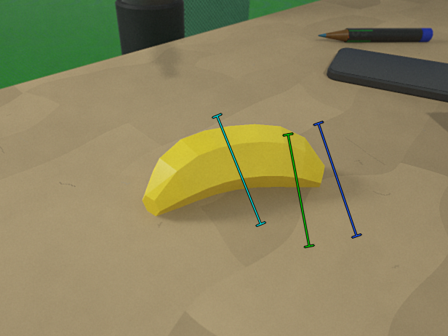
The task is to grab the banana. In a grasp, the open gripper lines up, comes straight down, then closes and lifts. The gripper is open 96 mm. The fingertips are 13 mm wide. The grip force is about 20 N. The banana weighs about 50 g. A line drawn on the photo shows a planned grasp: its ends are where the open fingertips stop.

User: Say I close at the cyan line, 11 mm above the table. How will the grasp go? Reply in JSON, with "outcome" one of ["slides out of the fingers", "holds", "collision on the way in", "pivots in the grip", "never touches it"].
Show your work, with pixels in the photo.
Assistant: Open fingertips: (217, 115) and (260, 224)
Way in: clear.
The fingers overlap it by 18 mm from their tips.
Width at the pads: 34 mm
Once gripped, the pads press on it about 5° from head-on.
Weight: about 50 g
Center of mass: (234, 163), 3 mm horizontally from the middle of where it's gripped
The pads can hold that.
Answer: {"outcome": "holds"}
